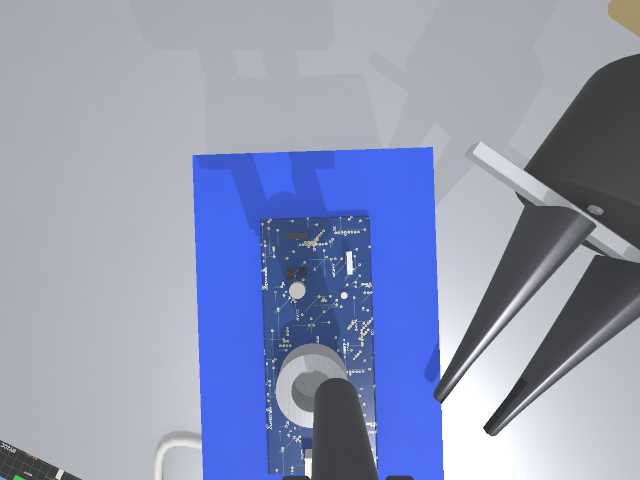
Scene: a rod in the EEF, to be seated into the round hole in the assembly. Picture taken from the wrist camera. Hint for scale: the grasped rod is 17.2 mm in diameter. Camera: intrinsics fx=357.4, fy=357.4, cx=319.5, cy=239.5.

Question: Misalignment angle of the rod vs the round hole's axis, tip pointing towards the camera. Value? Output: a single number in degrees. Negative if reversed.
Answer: 0
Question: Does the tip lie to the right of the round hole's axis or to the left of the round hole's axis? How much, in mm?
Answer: 9.4 mm right
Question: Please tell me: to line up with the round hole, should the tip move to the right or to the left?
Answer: Left
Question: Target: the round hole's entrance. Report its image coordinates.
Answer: (312, 391)
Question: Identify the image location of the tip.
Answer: (336, 400)
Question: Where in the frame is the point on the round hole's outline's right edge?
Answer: (333, 390)
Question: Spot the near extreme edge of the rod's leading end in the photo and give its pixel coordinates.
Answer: (335, 377)
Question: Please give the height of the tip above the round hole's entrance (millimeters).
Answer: 10.1
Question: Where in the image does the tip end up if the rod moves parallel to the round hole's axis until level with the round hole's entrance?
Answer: (335, 389)
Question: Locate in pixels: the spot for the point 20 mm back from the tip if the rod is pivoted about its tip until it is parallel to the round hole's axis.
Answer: (339, 427)
